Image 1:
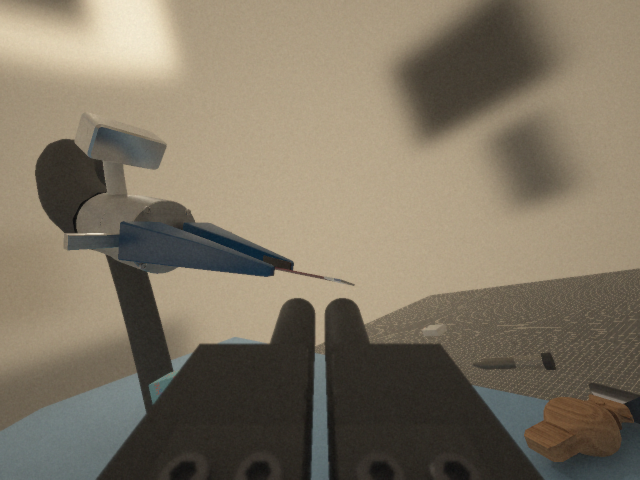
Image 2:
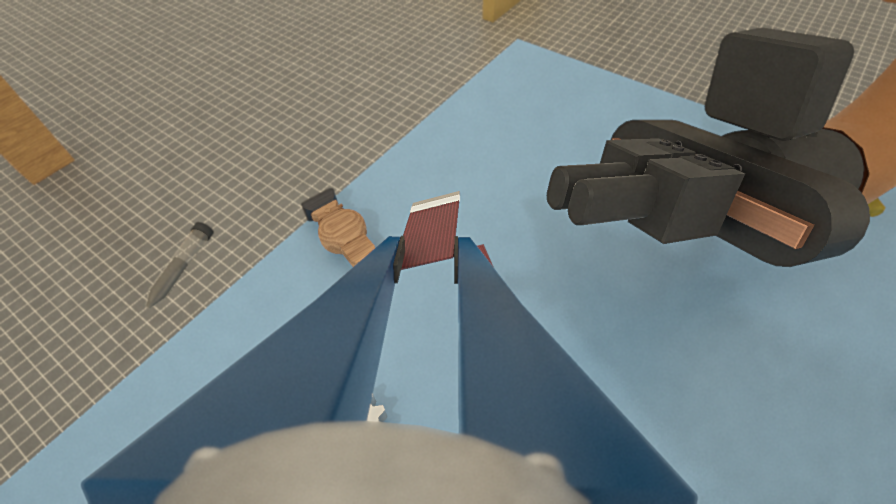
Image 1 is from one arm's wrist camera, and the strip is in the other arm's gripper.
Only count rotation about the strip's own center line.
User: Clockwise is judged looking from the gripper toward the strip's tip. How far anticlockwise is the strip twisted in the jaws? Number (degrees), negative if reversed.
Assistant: 16.7
